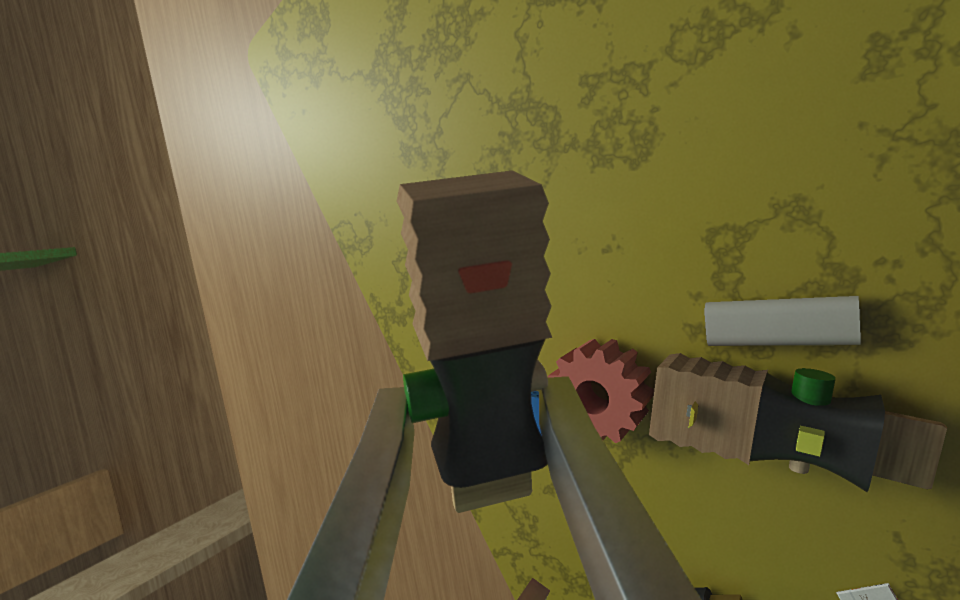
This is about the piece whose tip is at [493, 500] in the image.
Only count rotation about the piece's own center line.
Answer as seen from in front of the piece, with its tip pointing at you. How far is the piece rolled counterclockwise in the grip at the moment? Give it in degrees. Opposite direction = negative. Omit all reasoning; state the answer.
-12.7
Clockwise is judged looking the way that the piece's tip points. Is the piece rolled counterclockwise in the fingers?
yes
